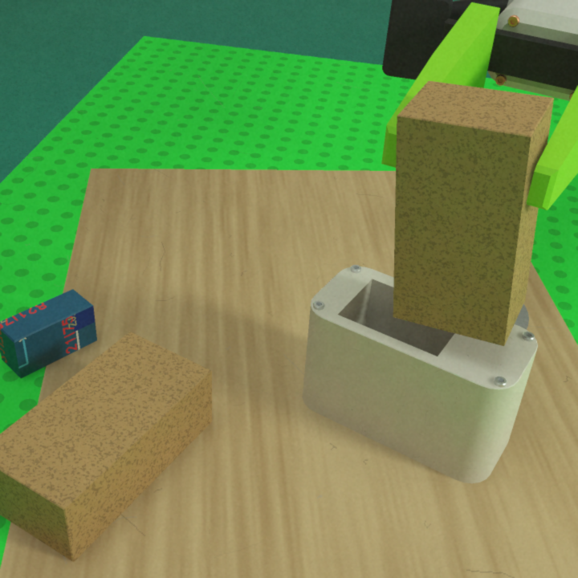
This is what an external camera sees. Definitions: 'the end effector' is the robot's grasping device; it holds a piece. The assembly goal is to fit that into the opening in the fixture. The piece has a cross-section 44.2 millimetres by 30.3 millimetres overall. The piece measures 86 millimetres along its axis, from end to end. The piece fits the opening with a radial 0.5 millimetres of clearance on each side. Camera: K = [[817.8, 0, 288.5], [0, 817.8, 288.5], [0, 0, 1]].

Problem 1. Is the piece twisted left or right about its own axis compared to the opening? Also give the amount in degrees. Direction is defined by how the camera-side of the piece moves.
right, 5°
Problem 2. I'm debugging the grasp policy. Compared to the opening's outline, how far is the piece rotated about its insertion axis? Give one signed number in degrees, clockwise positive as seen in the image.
-5°
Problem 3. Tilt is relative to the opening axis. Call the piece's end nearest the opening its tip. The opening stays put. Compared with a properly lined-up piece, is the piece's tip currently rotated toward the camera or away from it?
The tip is rotated 2° away from the camera.
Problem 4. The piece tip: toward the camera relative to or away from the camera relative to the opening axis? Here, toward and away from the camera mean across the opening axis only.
toward
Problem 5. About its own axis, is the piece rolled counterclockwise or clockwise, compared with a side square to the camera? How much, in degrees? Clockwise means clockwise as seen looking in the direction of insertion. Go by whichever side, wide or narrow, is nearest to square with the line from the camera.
clockwise, 15°
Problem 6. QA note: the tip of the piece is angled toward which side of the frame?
Right
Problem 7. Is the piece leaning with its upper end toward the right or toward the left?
Its upper end is leaning toward the left.
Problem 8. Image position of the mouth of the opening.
[402, 315]
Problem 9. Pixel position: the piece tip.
[459, 309]
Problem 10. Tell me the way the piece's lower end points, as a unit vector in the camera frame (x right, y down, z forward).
[0.06, 0.80, 0.60]
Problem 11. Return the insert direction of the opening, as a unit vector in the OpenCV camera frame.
[-0.06, 0.80, 0.60]
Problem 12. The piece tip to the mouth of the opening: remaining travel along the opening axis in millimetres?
13 mm
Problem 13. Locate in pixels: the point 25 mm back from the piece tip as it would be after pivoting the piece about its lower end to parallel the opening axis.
[471, 257]
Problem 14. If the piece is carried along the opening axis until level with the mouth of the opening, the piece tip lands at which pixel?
[453, 335]
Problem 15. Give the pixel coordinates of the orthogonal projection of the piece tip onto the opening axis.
[407, 289]
